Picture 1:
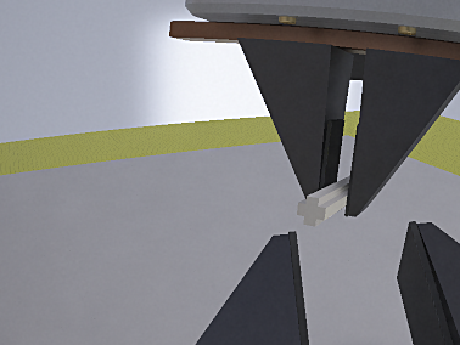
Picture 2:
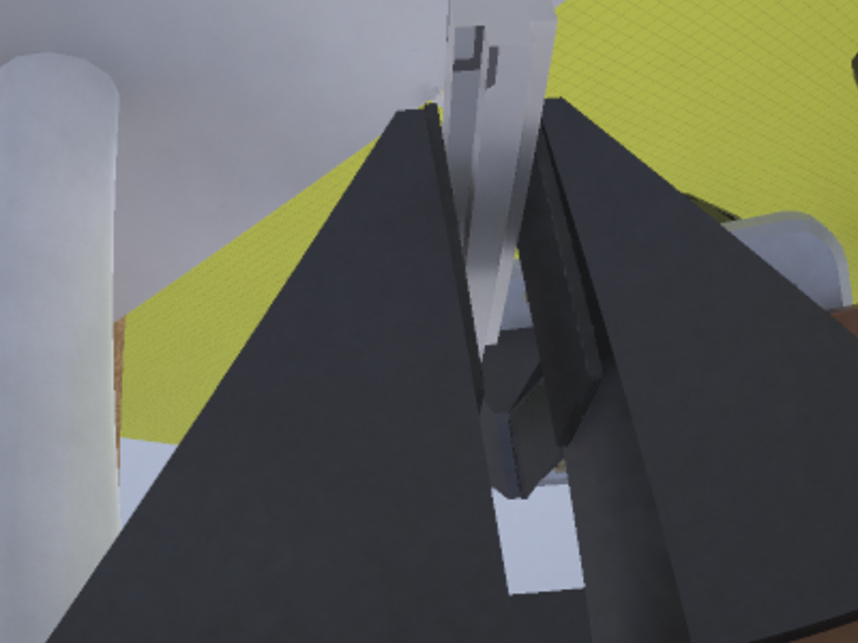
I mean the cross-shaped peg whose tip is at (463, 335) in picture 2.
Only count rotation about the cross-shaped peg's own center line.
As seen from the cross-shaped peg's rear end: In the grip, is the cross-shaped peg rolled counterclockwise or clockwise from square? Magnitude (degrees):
0°
